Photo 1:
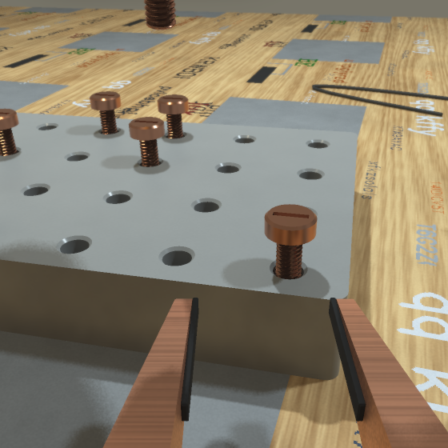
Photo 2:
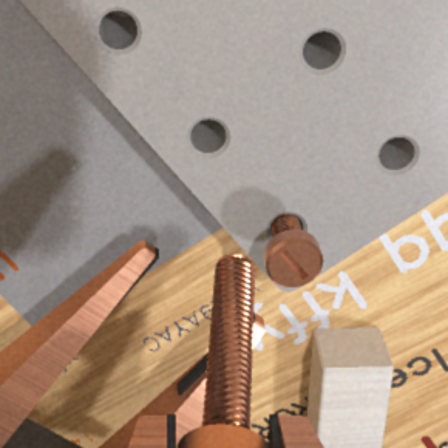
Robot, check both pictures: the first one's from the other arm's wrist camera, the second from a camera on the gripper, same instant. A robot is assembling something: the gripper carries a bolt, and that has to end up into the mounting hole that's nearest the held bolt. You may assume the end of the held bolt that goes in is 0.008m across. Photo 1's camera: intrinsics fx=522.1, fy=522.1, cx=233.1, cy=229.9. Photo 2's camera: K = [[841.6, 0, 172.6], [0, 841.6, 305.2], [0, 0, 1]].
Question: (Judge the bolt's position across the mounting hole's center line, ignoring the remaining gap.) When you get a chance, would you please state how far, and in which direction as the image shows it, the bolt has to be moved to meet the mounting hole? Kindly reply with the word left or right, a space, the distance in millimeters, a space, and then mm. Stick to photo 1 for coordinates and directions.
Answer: left 0.9 mm
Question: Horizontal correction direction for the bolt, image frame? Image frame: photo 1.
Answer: left
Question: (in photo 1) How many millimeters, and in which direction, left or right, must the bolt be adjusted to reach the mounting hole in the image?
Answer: 0.9 mm, left
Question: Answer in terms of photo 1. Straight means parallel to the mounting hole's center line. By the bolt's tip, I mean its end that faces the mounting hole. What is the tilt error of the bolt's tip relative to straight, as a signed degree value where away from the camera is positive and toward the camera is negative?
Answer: +12°
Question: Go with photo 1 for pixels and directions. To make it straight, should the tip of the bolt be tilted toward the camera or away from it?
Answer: The tip should be tilted 12° toward the camera.
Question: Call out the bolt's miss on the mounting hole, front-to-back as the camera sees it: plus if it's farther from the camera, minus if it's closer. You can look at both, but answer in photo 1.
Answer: +3.8 mm
